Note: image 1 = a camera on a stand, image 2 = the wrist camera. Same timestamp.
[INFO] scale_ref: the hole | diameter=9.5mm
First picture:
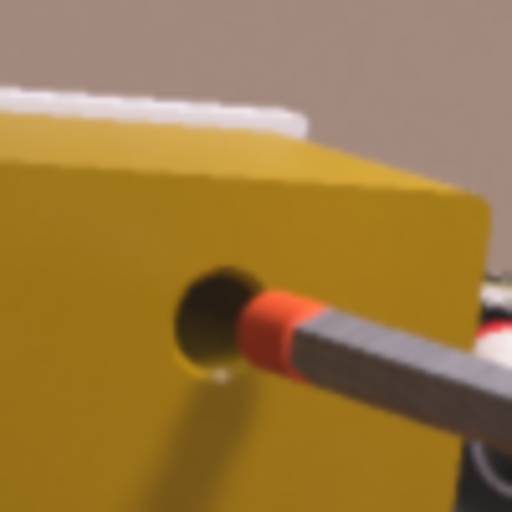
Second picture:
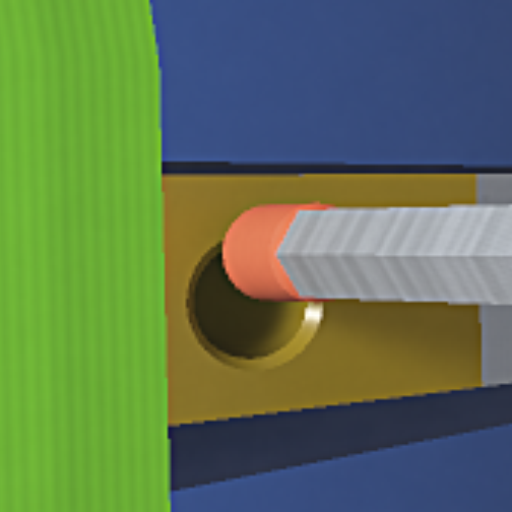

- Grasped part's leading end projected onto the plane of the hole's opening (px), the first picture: [257, 325]
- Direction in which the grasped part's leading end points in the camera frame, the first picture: [-0.59, -0.15, 0.80]
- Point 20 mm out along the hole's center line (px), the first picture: [324, 362]
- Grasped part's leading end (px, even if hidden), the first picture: [267, 329]

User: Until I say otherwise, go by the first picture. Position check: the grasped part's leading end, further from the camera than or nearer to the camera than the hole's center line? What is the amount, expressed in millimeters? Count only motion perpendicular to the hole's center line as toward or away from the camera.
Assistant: Further, 3.8 mm

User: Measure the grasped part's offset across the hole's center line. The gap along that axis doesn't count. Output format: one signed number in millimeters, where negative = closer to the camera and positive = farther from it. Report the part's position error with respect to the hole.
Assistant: 3.8

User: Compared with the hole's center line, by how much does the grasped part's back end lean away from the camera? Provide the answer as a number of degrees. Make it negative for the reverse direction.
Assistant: 0
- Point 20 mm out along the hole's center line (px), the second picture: [372, 304]
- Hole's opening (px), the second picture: [256, 301]
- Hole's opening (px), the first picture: [221, 324]
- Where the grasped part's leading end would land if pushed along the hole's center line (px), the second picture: [254, 252]
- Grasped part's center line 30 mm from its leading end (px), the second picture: [443, 253]

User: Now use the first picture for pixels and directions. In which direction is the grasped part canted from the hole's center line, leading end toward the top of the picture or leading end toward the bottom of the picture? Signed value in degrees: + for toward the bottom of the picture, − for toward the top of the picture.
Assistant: +1
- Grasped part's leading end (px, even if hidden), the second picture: [265, 252]

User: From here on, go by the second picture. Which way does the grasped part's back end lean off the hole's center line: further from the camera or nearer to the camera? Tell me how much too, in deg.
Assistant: Nearer, 1°
